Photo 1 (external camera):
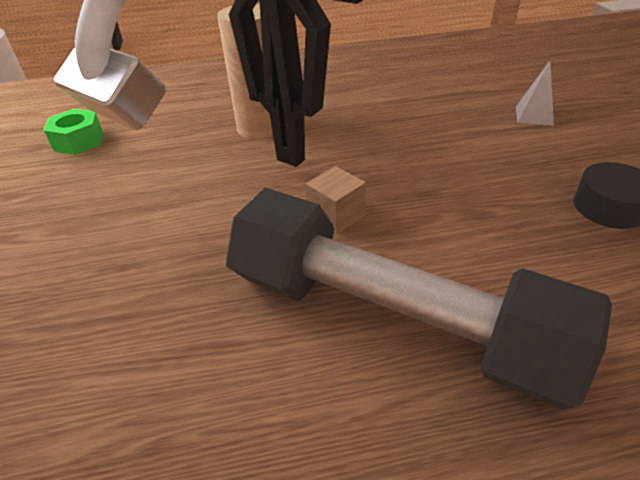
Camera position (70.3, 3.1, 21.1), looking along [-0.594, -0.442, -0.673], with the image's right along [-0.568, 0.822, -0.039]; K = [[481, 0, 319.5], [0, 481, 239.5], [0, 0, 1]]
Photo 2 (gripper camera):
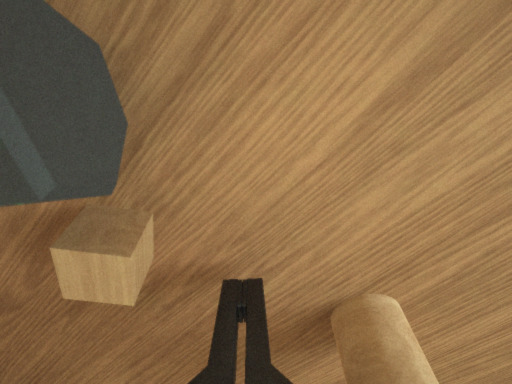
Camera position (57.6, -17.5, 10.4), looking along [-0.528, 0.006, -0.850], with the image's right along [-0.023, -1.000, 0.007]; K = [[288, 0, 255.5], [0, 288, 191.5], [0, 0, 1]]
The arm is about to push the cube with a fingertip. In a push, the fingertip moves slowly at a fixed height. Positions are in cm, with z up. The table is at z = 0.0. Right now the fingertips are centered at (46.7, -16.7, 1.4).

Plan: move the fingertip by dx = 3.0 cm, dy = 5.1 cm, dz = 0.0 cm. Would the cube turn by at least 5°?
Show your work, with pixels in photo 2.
The push goes from (243, 287) to (117, 241).
In photo 2, it goes mostly left.
The center of mass is at (110, 253).
The push's line passes above the center of mass.
Pushing left, above the center of mass, turns it counterclockwise.
Answer: Yes

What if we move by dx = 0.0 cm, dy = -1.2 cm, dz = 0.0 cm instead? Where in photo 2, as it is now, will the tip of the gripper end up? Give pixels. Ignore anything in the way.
(269, 286)

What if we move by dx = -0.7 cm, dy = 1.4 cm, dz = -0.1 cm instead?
(214, 296)

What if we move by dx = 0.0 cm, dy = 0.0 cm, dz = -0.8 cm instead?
(243, 274)
